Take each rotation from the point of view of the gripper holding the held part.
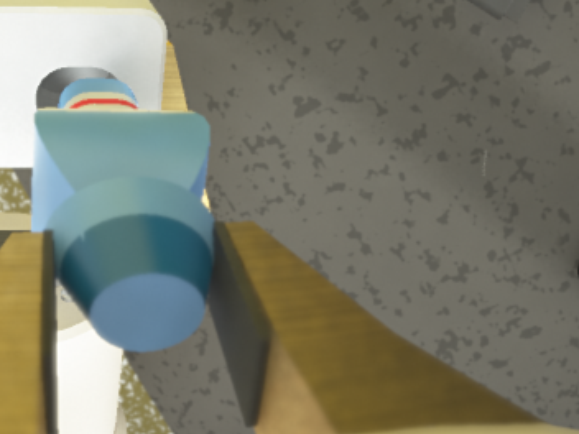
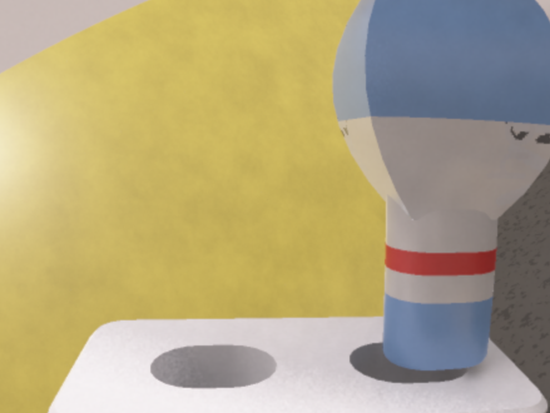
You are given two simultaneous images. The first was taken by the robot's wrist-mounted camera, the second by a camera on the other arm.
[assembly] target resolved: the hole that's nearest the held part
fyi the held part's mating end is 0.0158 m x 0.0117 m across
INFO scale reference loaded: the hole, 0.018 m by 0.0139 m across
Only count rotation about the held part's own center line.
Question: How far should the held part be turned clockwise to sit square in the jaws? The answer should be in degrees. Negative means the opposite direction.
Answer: -3.8
